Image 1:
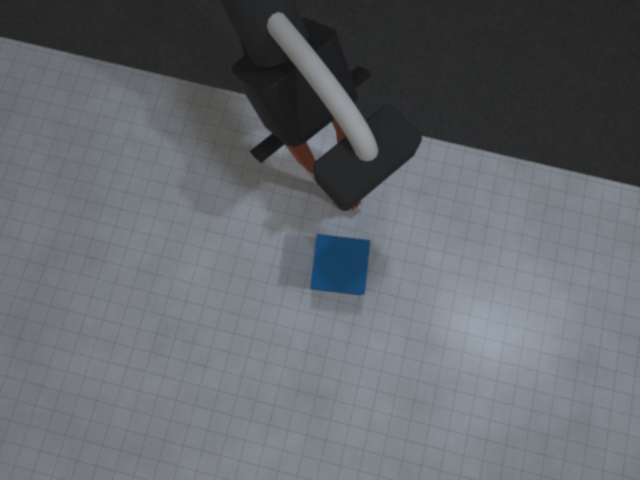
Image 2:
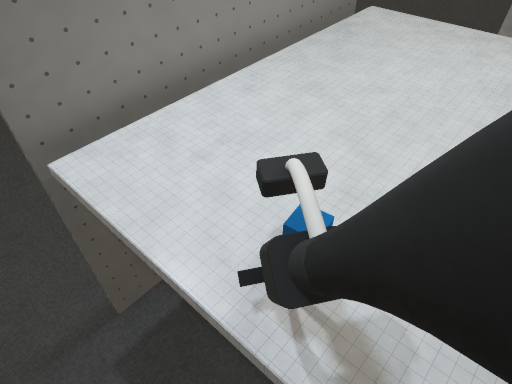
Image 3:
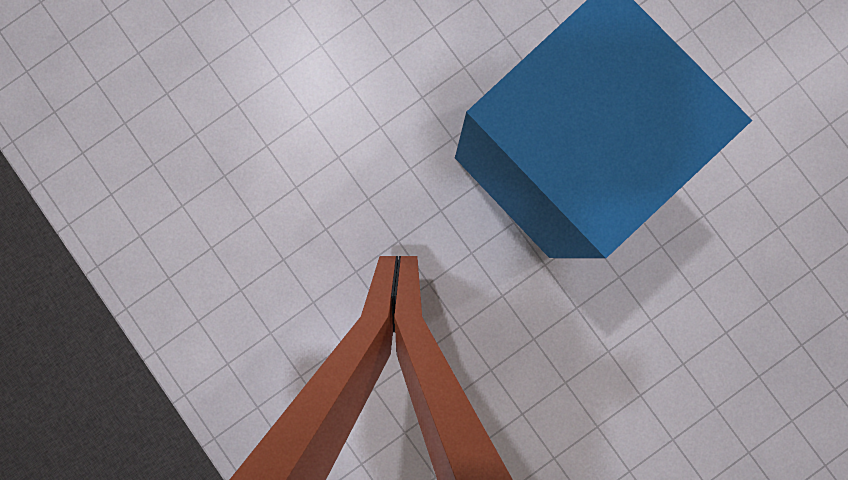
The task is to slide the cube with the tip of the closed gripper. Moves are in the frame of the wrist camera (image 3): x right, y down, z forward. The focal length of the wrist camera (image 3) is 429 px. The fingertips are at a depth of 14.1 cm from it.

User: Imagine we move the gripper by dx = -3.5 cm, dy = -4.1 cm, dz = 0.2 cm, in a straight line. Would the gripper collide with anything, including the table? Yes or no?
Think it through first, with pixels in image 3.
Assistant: Path of the gripper's tip: [399, 273] to [293, 150]
Height above the table: 1.1 cm to 1.1 cm
Nothing is in the way.
Answer: No
